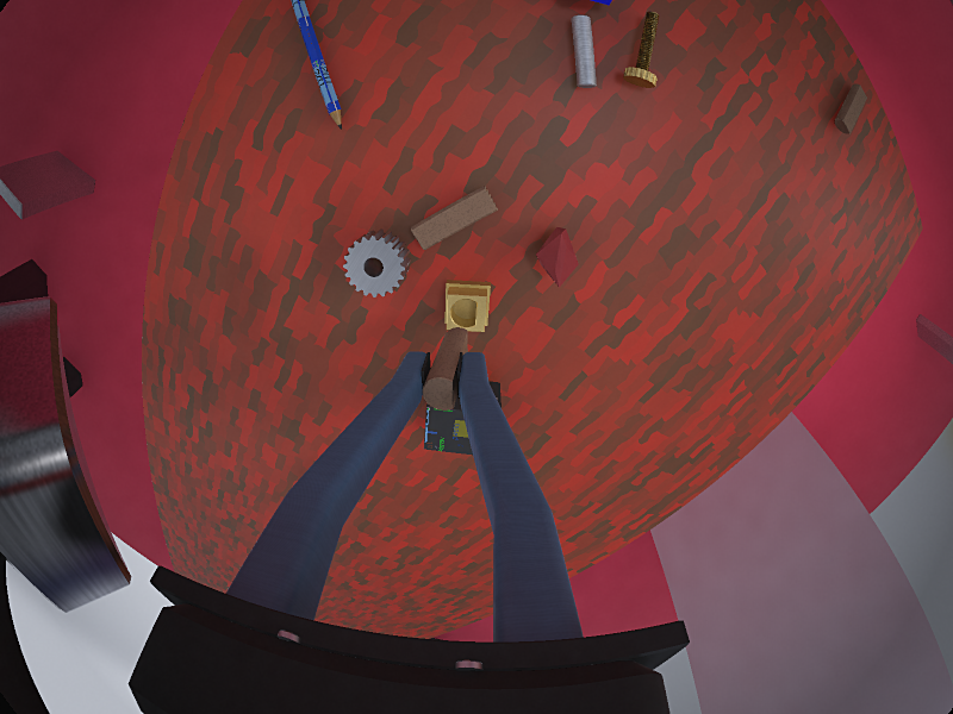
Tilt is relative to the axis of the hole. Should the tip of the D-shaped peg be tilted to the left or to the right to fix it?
The tip should be tilted to the left.
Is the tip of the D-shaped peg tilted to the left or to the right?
The tip is tilted to the right.
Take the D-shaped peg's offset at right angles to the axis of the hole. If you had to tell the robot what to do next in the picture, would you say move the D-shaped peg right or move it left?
I'd say move it right.
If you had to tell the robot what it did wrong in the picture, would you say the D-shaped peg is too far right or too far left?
I'd say it's too far left.
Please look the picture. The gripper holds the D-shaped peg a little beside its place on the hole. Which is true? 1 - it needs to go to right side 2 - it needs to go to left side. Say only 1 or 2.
1
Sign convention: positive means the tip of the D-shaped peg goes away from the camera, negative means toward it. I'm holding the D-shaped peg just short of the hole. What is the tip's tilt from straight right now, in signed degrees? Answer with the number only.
2
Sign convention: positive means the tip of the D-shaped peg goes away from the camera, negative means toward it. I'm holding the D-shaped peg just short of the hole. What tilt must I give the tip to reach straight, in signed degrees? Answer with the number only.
-2
